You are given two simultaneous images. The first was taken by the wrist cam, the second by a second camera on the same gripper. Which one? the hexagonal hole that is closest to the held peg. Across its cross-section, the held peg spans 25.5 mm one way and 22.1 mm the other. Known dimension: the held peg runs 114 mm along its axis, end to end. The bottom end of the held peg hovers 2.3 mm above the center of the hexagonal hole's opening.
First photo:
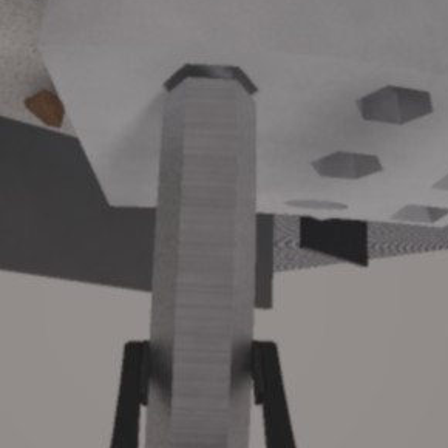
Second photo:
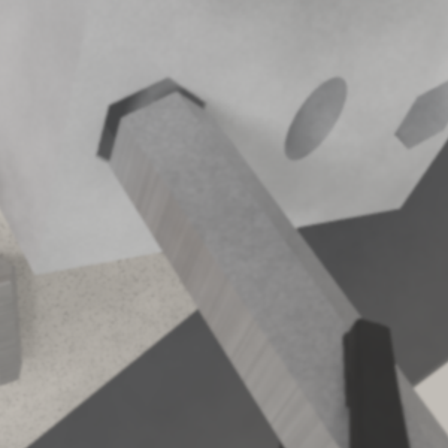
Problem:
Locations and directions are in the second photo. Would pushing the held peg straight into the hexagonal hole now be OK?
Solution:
Yes. It's lined up and straight, so slide it straight in.
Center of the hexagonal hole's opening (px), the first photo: (210, 87)
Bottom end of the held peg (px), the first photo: (210, 95)
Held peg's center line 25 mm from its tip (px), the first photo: (207, 178)
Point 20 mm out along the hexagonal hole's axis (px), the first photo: (207, 152)
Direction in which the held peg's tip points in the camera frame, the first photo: [0.04, -0.99, 0.14]
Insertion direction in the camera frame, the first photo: [0.05, -0.99, 0.13]
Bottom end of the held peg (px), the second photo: (158, 136)
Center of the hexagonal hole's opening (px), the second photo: (152, 129)
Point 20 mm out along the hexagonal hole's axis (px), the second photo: (195, 192)
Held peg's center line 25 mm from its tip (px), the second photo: (213, 216)
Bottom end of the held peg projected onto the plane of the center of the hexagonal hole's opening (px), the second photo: (154, 129)
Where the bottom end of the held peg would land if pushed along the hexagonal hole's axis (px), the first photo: (210, 88)
